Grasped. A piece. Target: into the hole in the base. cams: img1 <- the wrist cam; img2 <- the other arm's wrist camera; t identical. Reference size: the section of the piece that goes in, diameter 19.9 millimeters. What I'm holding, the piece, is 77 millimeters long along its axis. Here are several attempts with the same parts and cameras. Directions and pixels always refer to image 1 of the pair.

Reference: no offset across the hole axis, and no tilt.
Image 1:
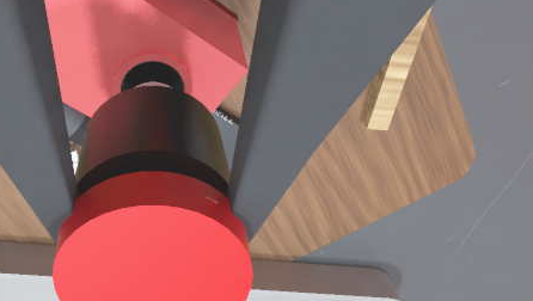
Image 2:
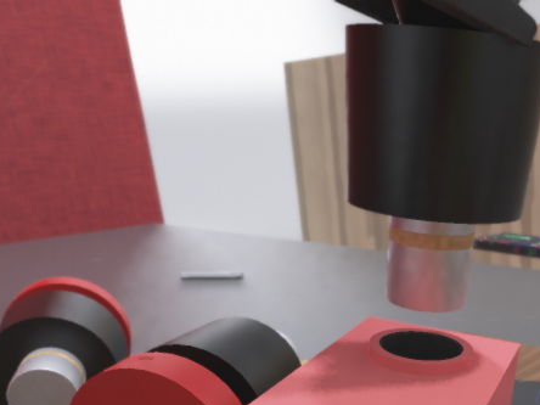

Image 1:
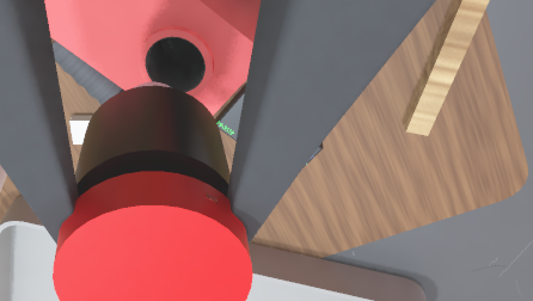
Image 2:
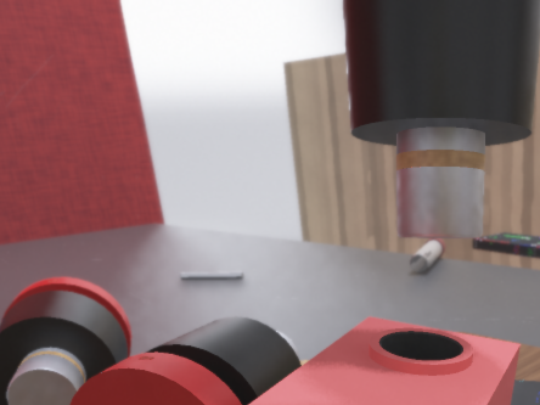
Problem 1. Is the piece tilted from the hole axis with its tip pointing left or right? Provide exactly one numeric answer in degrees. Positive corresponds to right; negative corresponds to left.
-12
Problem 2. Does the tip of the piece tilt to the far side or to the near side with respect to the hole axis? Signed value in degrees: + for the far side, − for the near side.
5
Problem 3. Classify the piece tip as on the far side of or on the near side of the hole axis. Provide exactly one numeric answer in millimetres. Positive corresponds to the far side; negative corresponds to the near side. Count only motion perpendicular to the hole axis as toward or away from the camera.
1.9
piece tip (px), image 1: (152, 108)
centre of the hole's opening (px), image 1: (175, 65)
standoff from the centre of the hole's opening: 27.1 mm

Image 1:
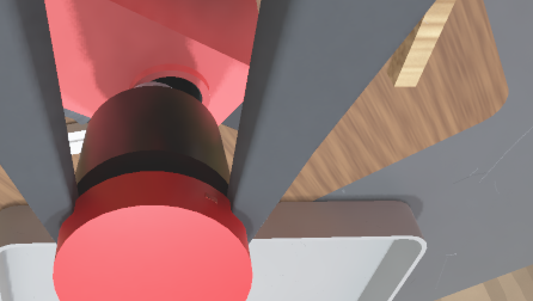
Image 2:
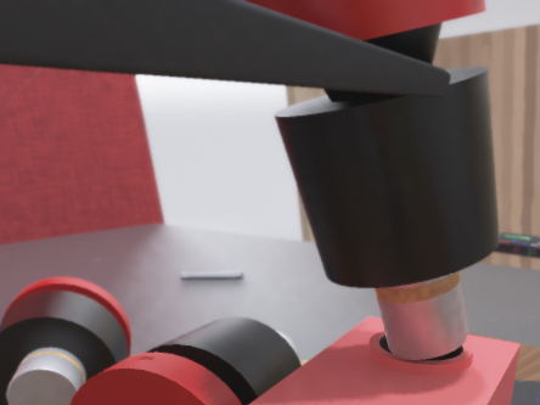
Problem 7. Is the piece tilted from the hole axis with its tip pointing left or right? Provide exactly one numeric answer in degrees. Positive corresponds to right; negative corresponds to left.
1
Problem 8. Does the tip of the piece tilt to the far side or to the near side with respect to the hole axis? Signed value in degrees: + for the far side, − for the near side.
16
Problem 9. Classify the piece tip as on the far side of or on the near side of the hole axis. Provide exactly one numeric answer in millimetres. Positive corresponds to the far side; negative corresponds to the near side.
0.1
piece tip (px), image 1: (152, 108)
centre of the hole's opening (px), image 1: (169, 101)
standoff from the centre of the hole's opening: 2.8 mm

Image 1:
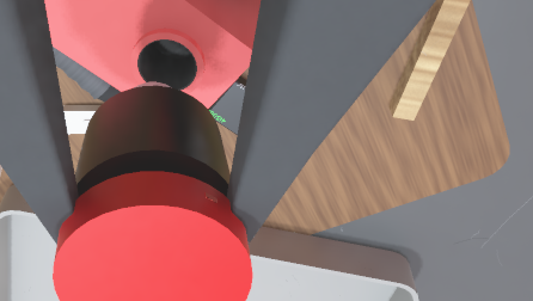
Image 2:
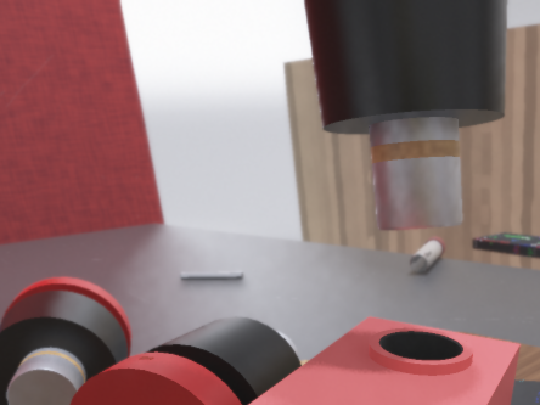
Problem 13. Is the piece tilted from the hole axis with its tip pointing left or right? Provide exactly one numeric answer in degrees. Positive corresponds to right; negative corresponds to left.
-9
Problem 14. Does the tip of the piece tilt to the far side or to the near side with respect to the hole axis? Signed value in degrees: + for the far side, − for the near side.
9
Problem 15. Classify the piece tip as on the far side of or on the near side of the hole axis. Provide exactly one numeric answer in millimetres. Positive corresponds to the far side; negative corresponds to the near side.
-2.9
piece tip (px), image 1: (152, 108)
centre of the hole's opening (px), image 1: (167, 66)
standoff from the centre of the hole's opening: 28.8 mm

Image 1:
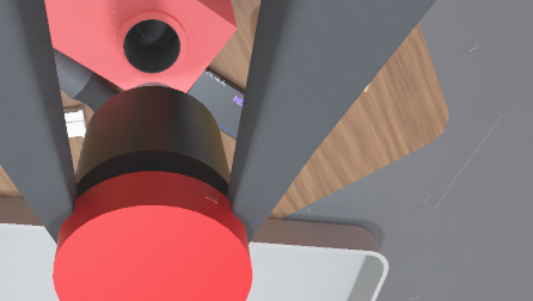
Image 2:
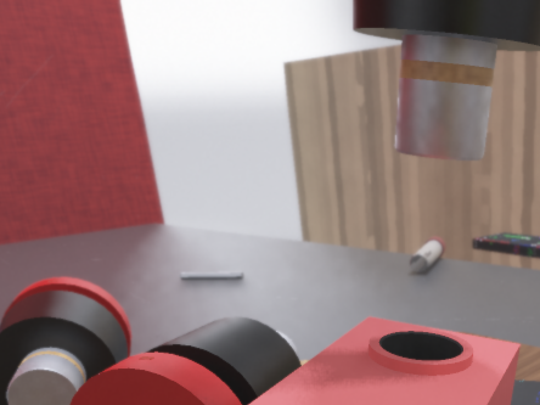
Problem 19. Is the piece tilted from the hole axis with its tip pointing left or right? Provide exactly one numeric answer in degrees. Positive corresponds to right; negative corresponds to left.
0
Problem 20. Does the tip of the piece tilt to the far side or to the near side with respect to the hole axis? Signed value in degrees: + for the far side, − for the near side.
0
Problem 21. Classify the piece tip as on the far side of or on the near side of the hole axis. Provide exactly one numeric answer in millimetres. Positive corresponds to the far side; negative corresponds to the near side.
0.0
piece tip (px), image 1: (152, 108)
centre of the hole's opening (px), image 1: (151, 47)
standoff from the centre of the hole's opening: 44.6 mm
